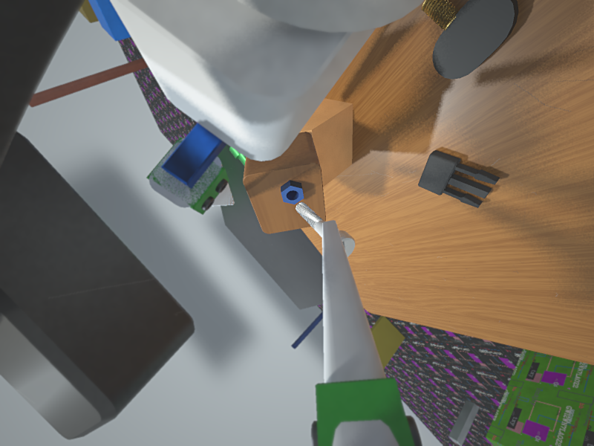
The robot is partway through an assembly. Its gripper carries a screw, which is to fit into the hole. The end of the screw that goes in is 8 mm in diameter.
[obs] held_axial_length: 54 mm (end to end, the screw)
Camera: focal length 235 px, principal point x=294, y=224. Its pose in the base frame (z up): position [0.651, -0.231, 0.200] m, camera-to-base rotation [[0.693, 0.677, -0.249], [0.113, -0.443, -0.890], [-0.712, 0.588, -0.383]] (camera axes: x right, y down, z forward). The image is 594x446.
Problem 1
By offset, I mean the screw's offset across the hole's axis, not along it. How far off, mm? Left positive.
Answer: -5 mm
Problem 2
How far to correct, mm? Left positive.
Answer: 5 mm
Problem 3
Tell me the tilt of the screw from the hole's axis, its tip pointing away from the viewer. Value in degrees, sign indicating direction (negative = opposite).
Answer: 14
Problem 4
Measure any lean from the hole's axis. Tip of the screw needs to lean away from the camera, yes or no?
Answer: No
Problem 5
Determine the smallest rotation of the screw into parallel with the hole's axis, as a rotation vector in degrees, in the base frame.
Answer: [15, -16, -9]
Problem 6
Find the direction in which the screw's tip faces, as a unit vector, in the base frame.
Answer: [-0.78, -0.55, -0.30]
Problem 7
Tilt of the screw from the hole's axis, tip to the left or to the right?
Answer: left
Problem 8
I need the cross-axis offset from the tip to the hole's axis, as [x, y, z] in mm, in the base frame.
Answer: [-3.5, 0.8, 3.6]
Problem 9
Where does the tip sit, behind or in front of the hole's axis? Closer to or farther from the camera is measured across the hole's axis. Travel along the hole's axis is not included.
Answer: behind
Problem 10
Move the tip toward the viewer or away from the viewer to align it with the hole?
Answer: toward
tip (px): x=300, y=207
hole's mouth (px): x=292, y=195
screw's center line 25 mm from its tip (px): x=317, y=223
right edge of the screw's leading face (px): x=305, y=205
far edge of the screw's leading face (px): x=301, y=211
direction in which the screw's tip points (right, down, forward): [-0.39, -0.46, 0.80]
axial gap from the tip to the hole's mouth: 12 mm
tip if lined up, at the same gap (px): x=293, y=206
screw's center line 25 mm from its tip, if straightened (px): x=304, y=234
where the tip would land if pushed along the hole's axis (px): x=299, y=196
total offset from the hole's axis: 5 mm
